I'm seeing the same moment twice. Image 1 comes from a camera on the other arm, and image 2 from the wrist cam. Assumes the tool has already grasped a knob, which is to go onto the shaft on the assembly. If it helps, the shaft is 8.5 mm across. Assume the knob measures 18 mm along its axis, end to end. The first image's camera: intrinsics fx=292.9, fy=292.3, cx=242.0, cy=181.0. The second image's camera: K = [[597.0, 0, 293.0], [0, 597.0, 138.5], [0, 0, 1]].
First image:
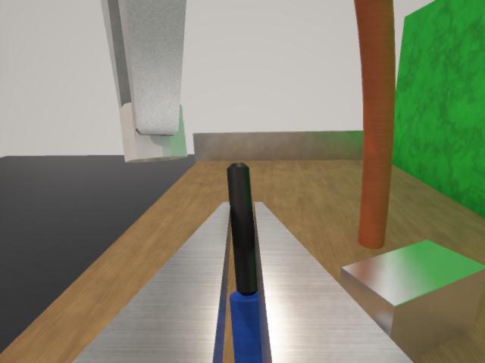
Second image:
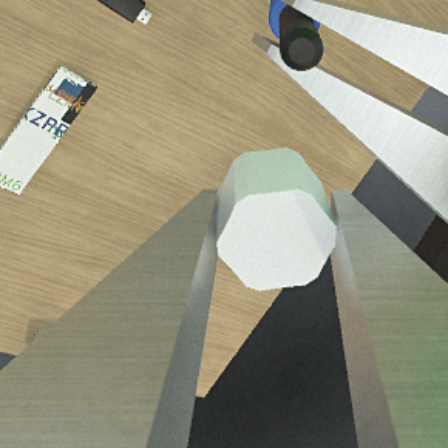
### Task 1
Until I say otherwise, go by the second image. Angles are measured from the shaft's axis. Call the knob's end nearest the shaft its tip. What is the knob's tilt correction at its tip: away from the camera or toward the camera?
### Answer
The tip needs 4° away from the camera.

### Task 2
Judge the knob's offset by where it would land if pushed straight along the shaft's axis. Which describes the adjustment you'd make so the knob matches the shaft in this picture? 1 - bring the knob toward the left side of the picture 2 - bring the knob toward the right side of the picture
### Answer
2

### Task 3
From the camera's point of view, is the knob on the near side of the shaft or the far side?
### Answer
The far side.

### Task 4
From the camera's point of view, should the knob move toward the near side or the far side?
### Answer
Toward the near side.

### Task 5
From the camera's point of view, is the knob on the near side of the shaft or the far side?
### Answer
The far side.

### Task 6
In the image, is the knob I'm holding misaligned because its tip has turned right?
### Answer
No

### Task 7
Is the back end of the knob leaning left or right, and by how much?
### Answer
Right, 5°
